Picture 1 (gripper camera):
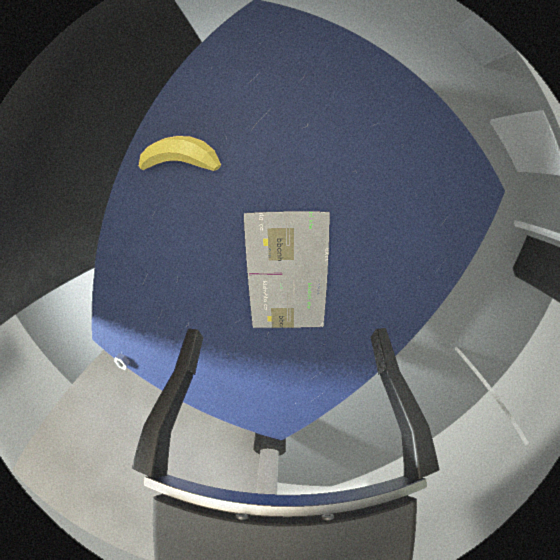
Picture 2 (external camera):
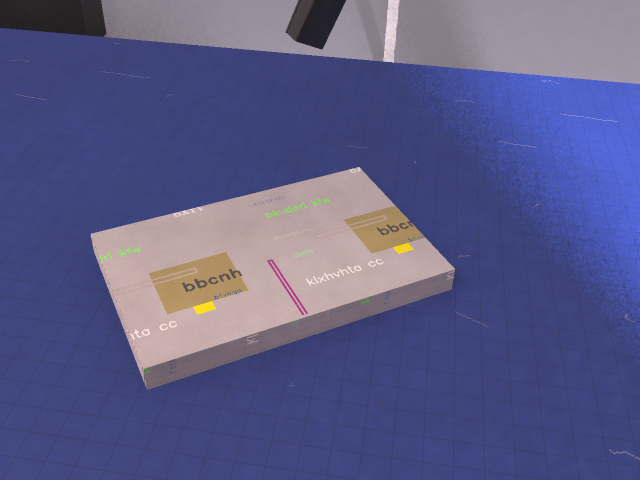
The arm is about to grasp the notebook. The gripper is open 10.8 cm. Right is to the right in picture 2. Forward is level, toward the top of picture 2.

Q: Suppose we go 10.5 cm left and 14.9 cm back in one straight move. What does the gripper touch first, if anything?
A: Nothing
